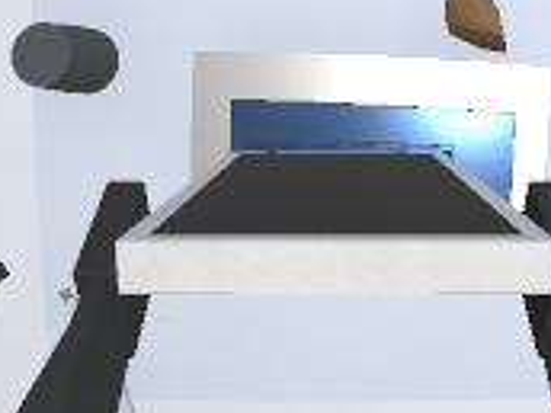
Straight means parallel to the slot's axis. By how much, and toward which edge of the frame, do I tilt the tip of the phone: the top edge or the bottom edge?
2° toward the bottom edge
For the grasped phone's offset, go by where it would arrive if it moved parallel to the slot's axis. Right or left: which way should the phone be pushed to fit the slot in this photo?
It should be pushed to the right.
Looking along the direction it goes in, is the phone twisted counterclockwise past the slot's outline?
Yes.
